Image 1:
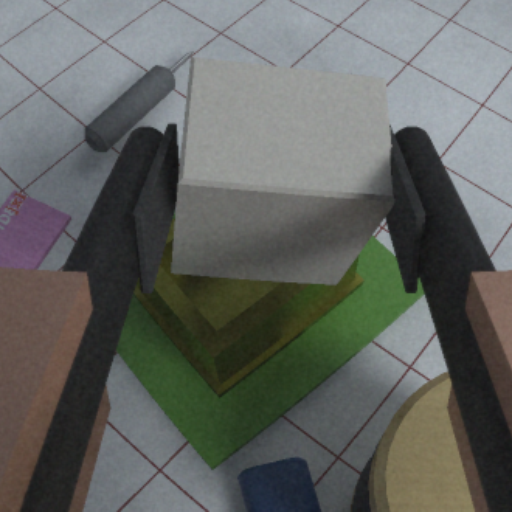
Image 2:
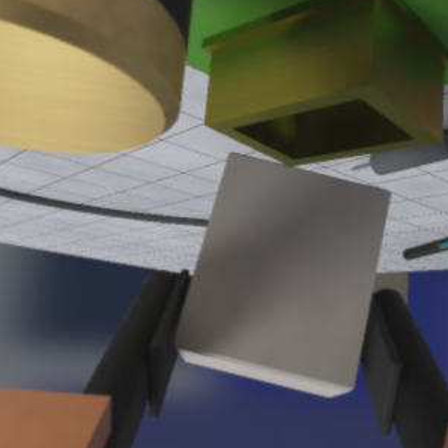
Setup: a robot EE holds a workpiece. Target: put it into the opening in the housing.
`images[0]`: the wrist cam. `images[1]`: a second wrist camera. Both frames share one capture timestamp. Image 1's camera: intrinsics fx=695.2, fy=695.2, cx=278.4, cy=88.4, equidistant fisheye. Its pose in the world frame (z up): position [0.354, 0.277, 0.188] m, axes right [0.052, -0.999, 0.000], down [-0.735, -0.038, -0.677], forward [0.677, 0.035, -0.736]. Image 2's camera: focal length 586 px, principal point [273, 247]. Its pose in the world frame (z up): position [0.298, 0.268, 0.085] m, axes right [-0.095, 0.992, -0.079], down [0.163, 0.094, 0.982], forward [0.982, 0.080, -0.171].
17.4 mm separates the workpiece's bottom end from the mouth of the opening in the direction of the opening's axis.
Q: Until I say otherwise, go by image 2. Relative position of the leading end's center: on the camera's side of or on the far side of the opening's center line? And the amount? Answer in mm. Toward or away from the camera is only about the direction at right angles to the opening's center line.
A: 4.3 mm to the camera's side
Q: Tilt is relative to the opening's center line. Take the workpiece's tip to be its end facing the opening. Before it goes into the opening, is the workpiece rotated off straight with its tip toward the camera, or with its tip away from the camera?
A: It's rotated with its tip away from the camera.
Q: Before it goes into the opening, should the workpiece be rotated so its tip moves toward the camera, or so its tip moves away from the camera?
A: It should be rotated so its tip moves toward the camera.
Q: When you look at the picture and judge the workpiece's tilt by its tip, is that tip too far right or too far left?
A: The tip is too far right.
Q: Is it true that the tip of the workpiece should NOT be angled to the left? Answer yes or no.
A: no
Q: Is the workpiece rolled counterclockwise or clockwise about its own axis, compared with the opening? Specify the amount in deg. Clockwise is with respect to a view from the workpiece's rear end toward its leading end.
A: 41° clockwise
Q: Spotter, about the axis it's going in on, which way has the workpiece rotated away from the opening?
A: Clockwise
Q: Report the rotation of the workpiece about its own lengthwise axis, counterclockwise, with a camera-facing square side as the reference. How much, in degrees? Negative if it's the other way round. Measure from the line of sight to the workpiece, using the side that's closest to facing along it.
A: -1
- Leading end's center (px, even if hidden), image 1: [255, 227]
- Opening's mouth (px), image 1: [242, 248]
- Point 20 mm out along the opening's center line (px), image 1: [239, 207]
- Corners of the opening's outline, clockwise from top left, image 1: [150, 254], [265, 175], [334, 241], [216, 331]
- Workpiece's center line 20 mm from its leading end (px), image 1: [268, 190]
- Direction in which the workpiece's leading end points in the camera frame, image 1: [-0.16, 0.57, 0.81]
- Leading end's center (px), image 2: [304, 192]
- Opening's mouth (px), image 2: [322, 133]
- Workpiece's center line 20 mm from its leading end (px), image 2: [286, 266]
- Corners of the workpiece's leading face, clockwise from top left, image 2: [233, 151], [388, 190], [364, 226], [233, 193]
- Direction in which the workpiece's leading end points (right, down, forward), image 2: [0.23, -0.93, 0.30]
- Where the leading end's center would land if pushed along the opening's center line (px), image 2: [309, 126]
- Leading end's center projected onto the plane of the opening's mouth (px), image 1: [257, 262]
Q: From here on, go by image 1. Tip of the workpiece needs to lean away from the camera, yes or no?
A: No
